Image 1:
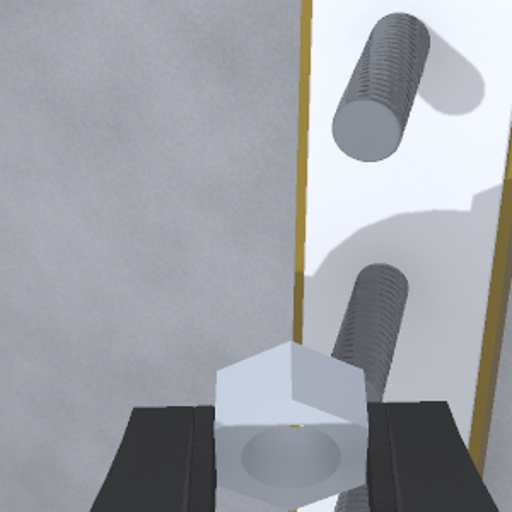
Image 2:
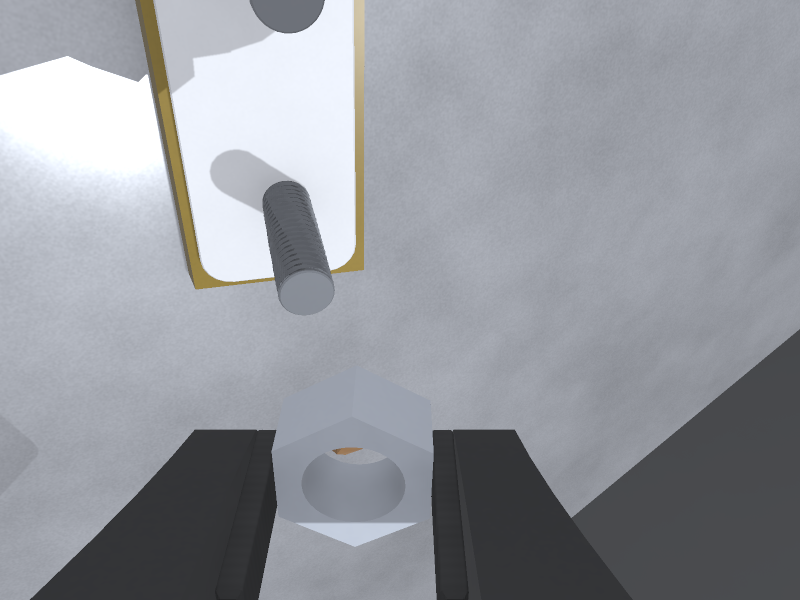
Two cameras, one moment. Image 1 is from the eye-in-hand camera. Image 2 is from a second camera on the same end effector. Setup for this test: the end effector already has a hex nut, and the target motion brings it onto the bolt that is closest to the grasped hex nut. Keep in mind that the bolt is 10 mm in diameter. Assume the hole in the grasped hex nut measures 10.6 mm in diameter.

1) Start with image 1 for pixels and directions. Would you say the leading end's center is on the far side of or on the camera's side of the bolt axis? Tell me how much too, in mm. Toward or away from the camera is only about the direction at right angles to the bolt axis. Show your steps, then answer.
Image 1: leading end at (290, 396), bolt at (365, 132)
Image 2: leading end at (357, 429), bolt at (307, 294)
Let g be the gap along the axis, d the offset away from image 1's camera, and s the offset to the right in image 1
s ≈ 2.3 mm
In image 1 it looks 30.6 mm out along the axis: 0.49 g + 0.87 d - 0.01 s = 30.6
In image 2 it looks 16.2 mm out along the axis: 0.62 g - 0.73 d - 0.29 s = 16.2
Solving: g = 41.3 mm, d = 12.0 mm
Answer: 12.0 mm to the far side
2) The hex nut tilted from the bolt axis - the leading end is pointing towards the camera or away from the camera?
towards
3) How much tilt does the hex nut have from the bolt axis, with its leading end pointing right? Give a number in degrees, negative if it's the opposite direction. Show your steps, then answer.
Leading end at (290, 396)
10 mm back along its center line: (291, 469)
If it were straight, that would be at (268, 458)
The difference has a component of 25.5 px right
At about 9.56 px/mm, that's 25.5 / 9.56 = 2.7 mm
Its tail end leans asin(2.7 / 10) = 16° that way, so its leading end points left
Answer: -16
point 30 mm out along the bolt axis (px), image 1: (320, 252)
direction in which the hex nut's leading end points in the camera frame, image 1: [-0.01, -0.62, 0.78]
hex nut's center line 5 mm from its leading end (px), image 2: (355, 461)
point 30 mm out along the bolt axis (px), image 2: (337, 426)
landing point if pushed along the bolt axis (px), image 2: (307, 234)
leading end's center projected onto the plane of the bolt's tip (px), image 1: (356, 206)
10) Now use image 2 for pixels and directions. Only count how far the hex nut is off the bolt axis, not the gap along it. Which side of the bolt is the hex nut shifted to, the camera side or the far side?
The camera side, 11.8 mm.
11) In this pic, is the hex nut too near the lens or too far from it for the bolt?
Too near
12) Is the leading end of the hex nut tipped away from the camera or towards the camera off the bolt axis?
away
